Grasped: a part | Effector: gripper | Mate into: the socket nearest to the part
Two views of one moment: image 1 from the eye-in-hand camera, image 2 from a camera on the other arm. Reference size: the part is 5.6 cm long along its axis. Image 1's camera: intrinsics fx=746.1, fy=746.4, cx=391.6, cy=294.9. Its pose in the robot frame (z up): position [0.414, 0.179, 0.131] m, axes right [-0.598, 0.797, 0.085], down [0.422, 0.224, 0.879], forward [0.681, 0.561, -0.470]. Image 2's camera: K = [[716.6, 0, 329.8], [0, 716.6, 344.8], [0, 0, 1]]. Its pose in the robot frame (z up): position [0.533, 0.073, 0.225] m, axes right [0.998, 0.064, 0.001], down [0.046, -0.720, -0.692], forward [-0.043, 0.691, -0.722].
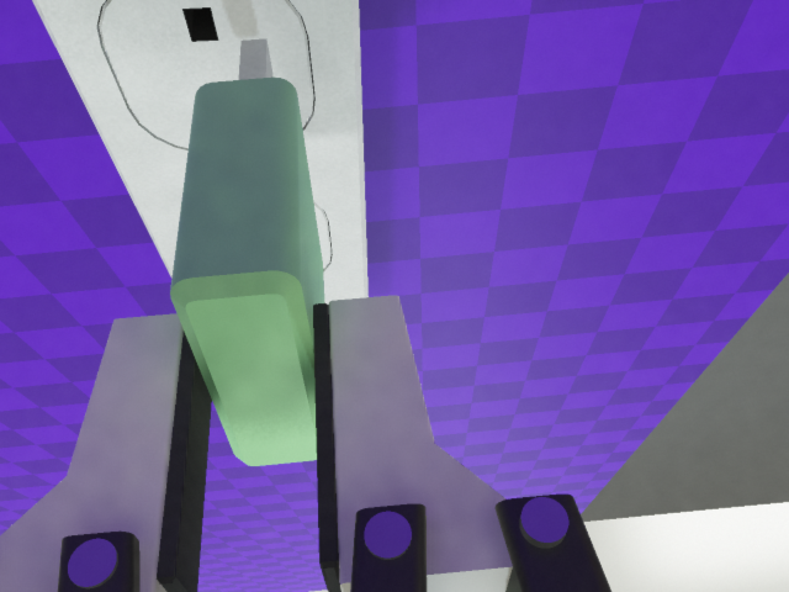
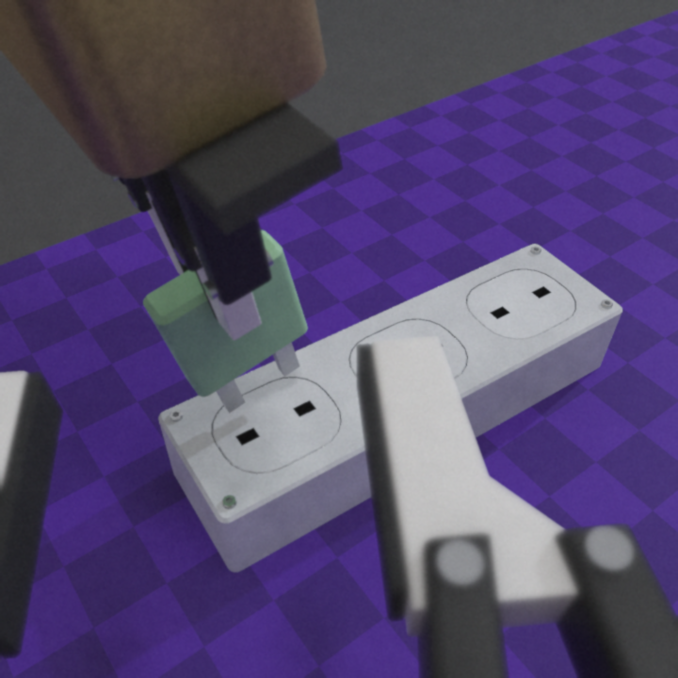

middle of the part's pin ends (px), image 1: (268, 112)
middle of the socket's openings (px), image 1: (214, 74)
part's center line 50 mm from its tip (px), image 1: (263, 350)
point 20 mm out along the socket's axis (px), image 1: (210, 165)
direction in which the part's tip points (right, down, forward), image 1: [-0.09, -0.76, 0.64]
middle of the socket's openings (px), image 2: (276, 422)
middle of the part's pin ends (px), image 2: (262, 386)
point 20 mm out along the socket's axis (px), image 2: (273, 383)
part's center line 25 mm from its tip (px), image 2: (242, 341)
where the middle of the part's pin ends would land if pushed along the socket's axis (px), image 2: (264, 403)
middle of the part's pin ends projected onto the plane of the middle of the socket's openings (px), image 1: (268, 73)
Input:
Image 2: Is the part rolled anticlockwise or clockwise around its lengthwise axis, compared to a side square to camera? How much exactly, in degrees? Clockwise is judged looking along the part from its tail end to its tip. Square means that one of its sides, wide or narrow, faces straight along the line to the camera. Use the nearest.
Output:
anticlockwise, 12 degrees
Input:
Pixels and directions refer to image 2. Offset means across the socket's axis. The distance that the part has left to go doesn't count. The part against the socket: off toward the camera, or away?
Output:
away
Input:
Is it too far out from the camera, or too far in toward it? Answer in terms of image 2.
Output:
Too far out from the camera, 8.6 mm.
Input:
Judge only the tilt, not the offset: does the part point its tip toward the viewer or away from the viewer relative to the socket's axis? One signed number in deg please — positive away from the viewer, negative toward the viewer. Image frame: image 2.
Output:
5
